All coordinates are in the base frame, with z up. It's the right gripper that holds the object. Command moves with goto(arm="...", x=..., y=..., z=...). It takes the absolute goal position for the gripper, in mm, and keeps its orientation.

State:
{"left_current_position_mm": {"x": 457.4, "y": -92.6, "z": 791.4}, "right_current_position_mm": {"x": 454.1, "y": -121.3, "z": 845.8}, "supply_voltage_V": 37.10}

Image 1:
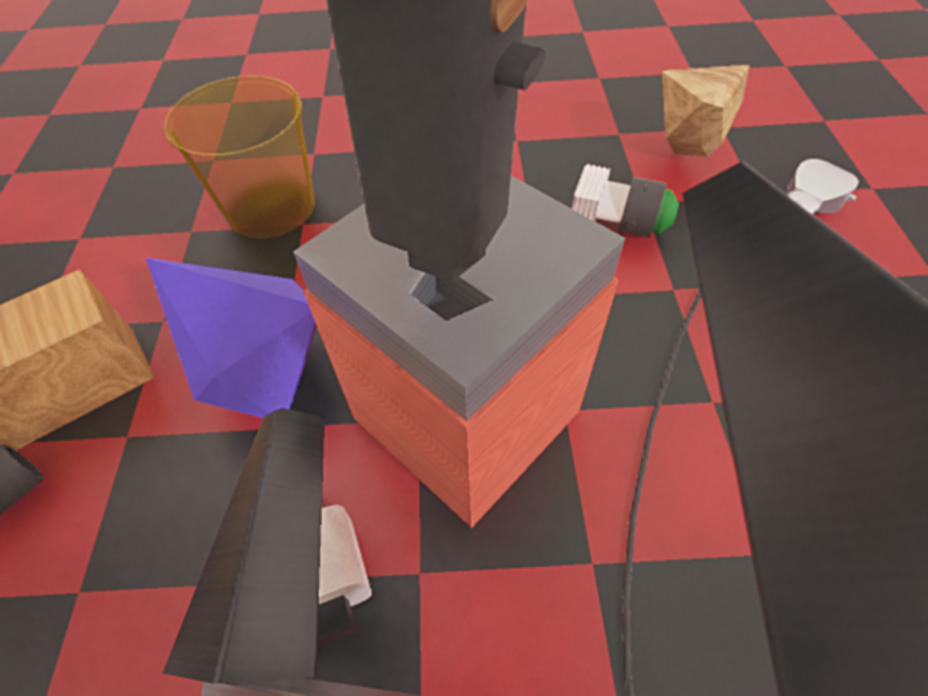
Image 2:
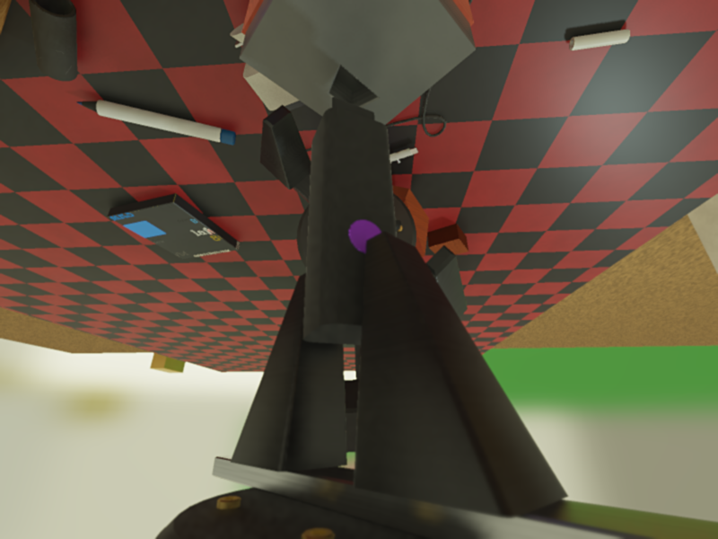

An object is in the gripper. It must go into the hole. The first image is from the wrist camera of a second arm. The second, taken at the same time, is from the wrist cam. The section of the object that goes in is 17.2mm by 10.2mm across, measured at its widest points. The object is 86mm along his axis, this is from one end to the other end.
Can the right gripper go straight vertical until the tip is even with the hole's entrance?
goto(arm="right", x=454.1, y=-121.3, z=834.4)
